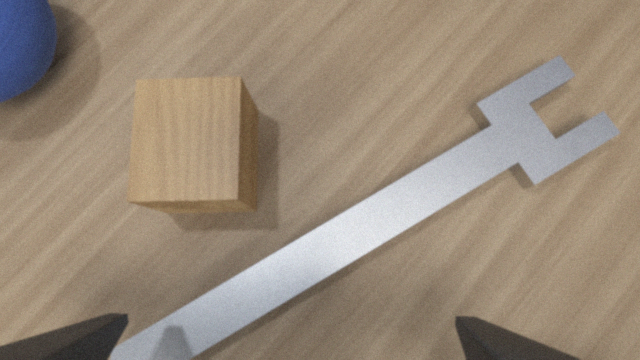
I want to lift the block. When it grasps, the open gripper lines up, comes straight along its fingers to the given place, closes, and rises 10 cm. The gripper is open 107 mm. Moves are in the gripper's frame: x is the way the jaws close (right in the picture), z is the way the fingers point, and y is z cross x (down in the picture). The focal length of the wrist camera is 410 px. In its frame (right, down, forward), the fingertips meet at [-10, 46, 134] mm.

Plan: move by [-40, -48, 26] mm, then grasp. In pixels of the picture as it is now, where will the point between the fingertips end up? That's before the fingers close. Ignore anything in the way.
[184, 161]

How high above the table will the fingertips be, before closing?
37 mm

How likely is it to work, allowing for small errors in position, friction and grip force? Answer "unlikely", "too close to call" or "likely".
too close to call

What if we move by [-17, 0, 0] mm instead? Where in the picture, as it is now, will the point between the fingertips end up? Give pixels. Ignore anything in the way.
[236, 319]
